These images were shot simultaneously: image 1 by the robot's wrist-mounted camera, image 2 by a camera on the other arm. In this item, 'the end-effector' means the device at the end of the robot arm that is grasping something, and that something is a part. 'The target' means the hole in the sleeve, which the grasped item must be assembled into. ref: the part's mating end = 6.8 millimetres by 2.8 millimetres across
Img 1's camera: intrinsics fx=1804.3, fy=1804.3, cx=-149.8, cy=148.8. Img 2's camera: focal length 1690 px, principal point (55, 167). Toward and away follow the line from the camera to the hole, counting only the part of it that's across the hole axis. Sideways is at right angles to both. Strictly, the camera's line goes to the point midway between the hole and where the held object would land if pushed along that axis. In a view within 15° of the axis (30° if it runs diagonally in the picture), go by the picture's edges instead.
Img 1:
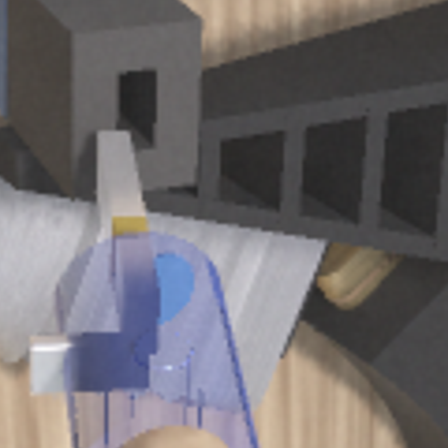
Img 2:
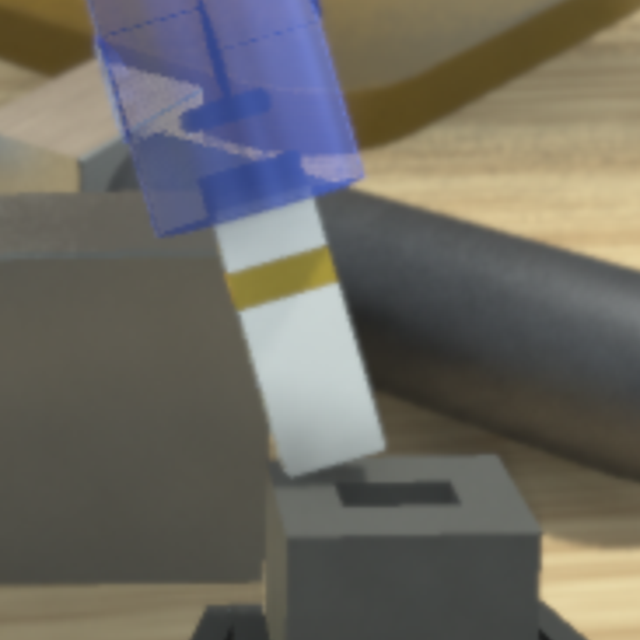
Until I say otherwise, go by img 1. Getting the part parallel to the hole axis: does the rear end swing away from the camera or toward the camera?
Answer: toward
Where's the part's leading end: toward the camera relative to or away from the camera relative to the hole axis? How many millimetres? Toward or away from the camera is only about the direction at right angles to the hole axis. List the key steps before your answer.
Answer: Img 1: tip at (111, 159), hole at (136, 111)
Img 2: tip at (333, 460), hole at (397, 493)
Let g be the gap along the axis, d the offset away from img 1's camera, and s the offset to the right in img 1
s ≈ -4.5 mm
In img 1 it looks 1.5 mm out along the axis: 0.52 g + 0.85 d + 0.02 s = 1.5
In img 2 it looks 2.0 mm out along the axis: 0.91 g - 0.32 d - 0.26 s = 2.0
Solving: g = 1.3 mm, d = 1.1 mm
So: away, 1.1 mm
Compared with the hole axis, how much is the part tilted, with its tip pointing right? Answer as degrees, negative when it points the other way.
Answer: 20
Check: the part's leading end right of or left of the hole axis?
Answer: left
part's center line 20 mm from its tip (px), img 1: (140, 318)
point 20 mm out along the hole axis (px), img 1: (229, 205)
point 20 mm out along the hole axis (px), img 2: (404, 200)
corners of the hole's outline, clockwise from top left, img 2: (333, 483), (450, 481), (462, 505), (342, 507)
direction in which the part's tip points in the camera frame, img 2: [0.28, 0.96, 0.00]
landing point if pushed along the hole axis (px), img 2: (333, 477)
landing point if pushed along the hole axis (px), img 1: (106, 153)
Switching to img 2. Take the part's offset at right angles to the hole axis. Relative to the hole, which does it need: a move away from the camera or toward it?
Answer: toward
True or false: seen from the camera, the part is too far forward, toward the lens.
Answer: False
